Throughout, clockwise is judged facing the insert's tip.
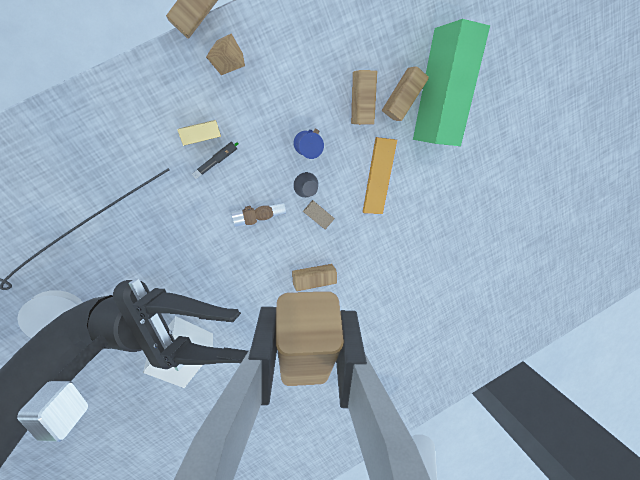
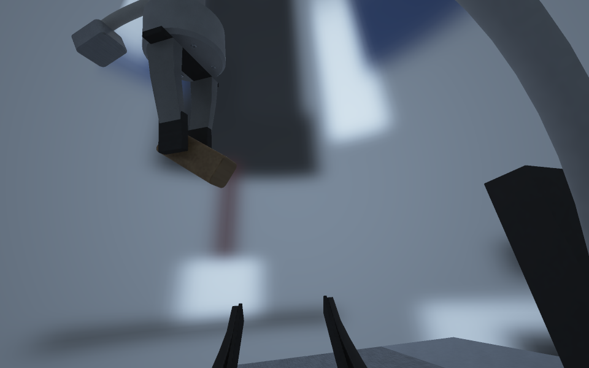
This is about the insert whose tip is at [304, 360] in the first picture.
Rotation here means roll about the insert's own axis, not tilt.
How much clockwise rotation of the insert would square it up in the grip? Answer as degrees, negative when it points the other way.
-5.2
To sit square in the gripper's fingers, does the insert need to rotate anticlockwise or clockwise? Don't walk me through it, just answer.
Anticlockwise
